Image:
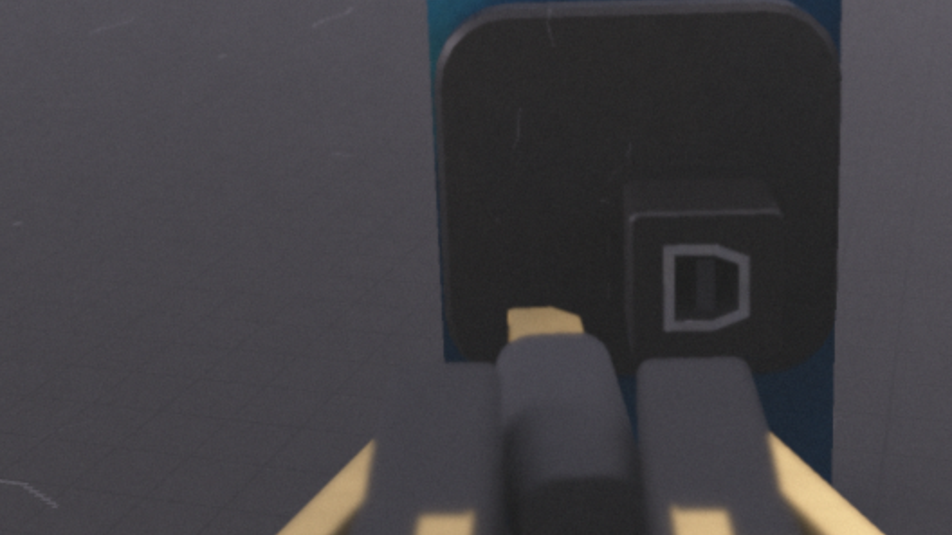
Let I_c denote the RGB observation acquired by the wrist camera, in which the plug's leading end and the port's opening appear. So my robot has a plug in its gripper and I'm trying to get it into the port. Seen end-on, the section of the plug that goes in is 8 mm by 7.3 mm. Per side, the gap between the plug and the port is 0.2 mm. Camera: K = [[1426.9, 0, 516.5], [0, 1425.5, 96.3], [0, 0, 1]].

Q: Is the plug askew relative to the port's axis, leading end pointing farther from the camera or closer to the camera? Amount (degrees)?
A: 1 degree farther

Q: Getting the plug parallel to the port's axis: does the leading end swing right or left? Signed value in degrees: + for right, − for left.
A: 5

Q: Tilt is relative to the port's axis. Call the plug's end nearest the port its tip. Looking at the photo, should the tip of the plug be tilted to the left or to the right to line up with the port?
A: To the right.

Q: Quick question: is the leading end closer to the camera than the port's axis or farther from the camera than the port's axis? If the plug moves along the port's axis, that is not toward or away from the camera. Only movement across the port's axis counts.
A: Closer

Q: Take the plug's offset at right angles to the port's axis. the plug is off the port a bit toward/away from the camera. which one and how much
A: toward, 4.3 mm

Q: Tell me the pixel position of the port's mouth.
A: [706, 287]

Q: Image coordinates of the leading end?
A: [544, 343]

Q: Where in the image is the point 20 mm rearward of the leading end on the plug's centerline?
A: [560, 427]

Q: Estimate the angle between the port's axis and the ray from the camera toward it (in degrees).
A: 22

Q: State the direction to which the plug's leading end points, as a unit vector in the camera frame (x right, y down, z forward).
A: [-0.05, -0.21, 0.98]

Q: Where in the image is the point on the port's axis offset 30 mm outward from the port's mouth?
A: [738, 400]

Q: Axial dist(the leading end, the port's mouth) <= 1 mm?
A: No

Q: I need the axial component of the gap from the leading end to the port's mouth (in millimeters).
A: 20.1

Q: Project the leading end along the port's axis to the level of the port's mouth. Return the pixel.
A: [545, 274]

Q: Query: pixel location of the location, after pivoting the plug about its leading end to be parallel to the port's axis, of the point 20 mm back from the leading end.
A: [543, 432]
